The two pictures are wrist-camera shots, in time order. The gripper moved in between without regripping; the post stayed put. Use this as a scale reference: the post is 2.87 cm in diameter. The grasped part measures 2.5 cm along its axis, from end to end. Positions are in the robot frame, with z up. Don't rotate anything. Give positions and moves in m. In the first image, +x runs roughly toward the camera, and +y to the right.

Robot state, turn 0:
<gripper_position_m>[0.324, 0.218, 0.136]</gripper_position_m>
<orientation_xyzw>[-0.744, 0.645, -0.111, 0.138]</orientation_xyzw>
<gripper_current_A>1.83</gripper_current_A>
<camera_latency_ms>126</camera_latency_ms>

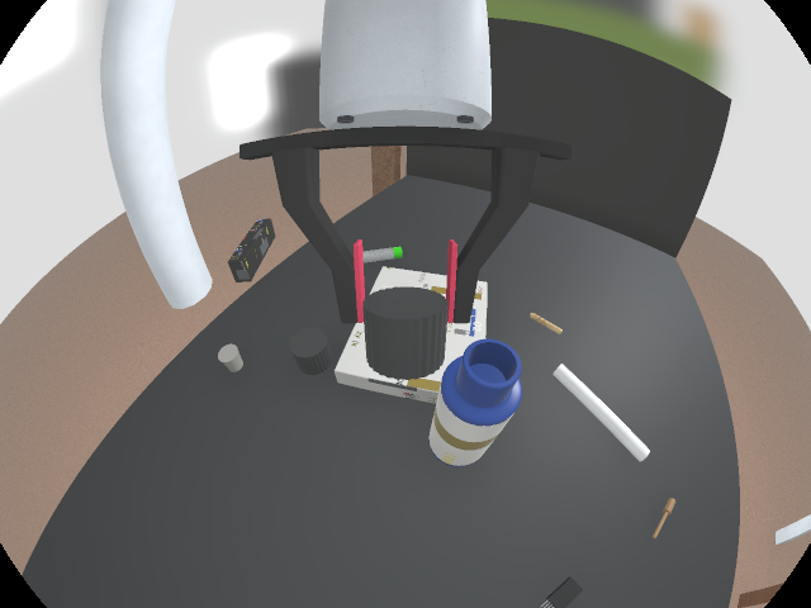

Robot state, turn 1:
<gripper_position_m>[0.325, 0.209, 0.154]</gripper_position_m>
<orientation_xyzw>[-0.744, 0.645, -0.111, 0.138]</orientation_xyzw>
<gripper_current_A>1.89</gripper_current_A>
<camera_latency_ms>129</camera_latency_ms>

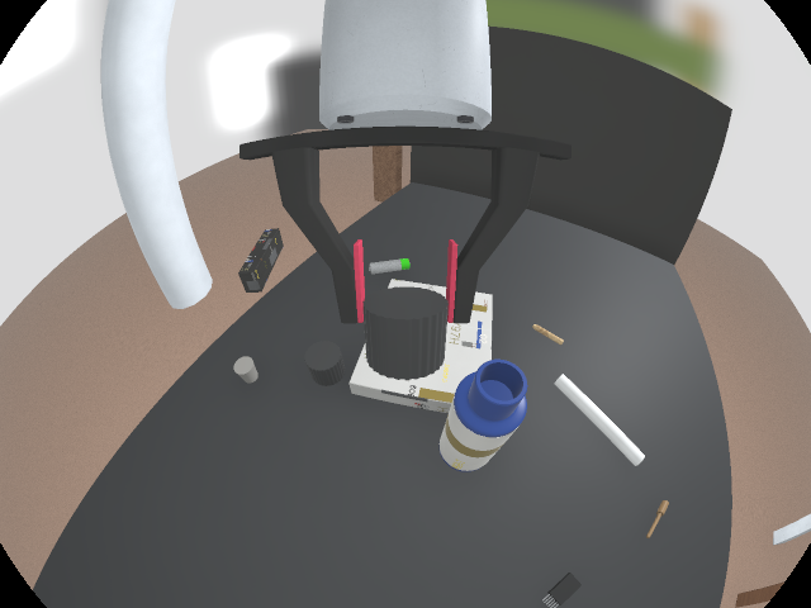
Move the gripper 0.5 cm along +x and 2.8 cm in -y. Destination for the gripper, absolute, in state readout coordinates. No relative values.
[0.330, 0.181, 0.154]

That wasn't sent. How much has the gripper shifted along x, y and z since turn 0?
[0.001, -0.009, 0.018]
